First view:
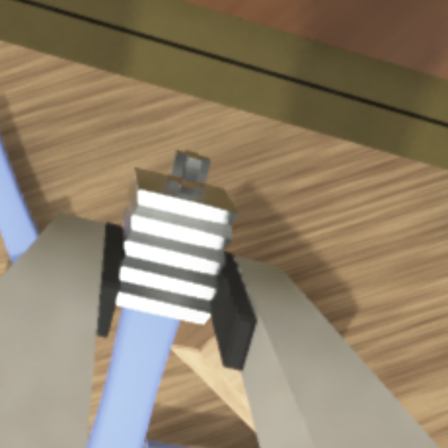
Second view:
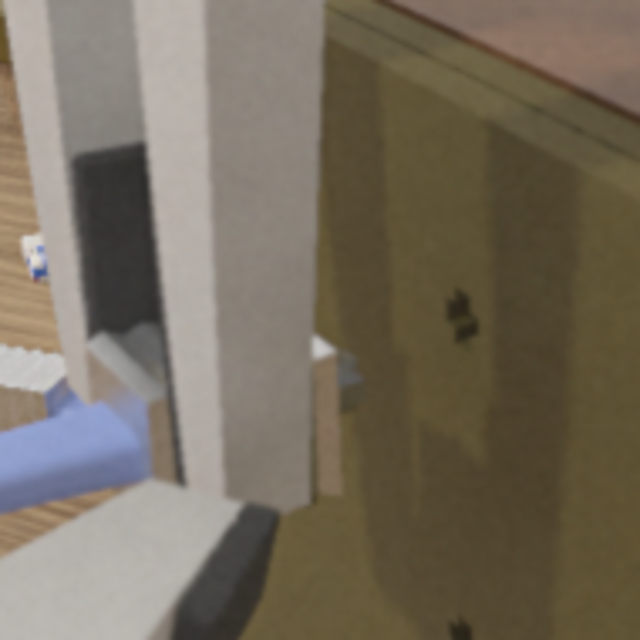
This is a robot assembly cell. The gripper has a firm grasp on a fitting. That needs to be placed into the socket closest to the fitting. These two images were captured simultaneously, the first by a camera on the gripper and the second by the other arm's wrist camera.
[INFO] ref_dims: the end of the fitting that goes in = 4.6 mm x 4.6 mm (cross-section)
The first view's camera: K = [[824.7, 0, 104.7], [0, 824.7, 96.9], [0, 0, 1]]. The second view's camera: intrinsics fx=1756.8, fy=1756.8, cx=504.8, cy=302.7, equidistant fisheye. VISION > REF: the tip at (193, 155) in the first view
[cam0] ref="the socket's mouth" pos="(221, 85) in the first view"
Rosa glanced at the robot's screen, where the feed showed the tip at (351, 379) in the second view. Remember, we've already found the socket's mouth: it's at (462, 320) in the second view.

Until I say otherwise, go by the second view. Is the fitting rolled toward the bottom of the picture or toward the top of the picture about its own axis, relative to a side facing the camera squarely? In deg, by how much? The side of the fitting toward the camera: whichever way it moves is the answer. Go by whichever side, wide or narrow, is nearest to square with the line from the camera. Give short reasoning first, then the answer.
Across its tip, its midline runs from (350, 352) to (352, 405)
Square to the camera, that would run from (344, 351) to (359, 407)
So it's rolled about 29° toward the bottom of the picture
=> Down, 29°
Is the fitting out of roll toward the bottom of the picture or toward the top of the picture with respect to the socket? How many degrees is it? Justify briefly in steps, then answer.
Across its tip, its midline runs from (350, 352) to (352, 405)
Matched to the socket, that would run from (351, 353) to (352, 405)
So it's rolled about 1° toward the top of the picture
=> Up, 1°
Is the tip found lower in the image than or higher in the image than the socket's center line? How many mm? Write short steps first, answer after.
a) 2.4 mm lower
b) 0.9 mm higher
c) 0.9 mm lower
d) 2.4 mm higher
Tip at (351, 379), socket at (462, 320)
Gap along the axis ≈ 10.0 mm
Pushed straight in, it lands at (461, 350)
Its miss has a component of 29.8 px toward the bottom of the picture
Scale that way ≈ 12.38 px/mm
Offset = 29.8 / 12.38 = 2.4 mm
=> a
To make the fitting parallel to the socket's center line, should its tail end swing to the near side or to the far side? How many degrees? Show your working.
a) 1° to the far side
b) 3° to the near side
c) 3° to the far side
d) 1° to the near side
If it were straight, the fitting would be seen about 67° from end-on
It's seen about 64° from end-on
Its tail end leans 67 - 64 = 3° to the near side, so its tip points to the far side
=> c
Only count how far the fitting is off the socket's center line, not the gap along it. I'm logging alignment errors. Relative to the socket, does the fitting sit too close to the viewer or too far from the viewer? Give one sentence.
It sits too far from the viewer.
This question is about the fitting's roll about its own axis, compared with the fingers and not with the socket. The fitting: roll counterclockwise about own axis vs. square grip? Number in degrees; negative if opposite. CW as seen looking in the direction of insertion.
-3
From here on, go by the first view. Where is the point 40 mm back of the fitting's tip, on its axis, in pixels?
(118, 433)
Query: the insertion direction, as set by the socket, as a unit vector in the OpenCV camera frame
[0.28, -0.95, -0.16]
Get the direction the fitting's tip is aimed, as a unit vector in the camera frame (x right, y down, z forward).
[0.24, -0.96, -0.15]
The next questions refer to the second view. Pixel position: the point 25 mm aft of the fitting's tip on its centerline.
(55, 459)
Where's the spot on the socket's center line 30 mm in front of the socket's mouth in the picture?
(110, 408)
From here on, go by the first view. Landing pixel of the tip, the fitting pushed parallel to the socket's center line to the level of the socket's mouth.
(216, 81)
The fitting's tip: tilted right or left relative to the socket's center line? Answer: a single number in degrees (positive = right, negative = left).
-3
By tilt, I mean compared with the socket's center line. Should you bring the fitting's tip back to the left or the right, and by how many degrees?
The right, 3°
